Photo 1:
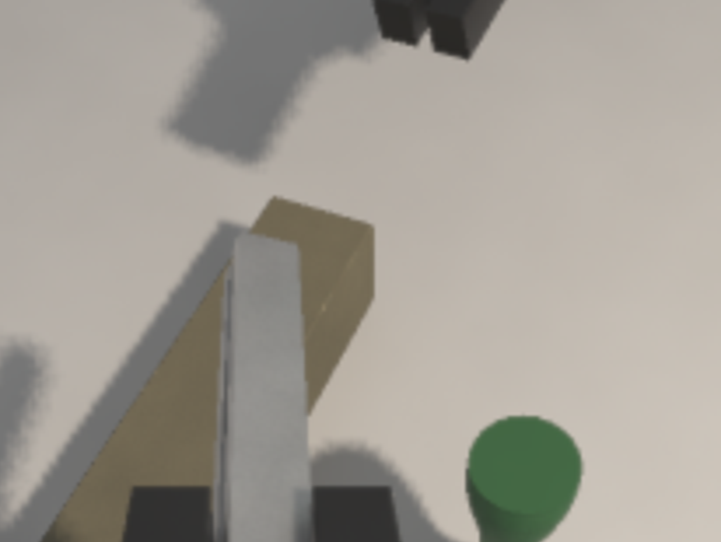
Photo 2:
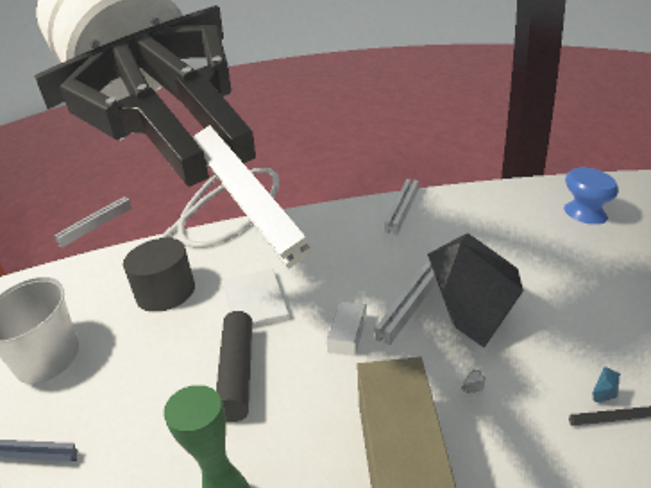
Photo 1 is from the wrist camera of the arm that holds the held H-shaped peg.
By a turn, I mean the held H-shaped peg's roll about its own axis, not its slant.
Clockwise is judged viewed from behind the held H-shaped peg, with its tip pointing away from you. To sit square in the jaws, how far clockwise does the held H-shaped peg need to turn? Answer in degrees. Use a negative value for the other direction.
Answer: -15.2
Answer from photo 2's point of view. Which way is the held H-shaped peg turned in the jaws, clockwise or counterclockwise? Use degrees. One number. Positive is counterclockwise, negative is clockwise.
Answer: 15.2
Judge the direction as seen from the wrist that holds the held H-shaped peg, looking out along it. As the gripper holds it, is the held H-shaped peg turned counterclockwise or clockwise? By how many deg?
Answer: 15.2° clockwise
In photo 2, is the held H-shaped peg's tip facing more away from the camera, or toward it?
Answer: Toward
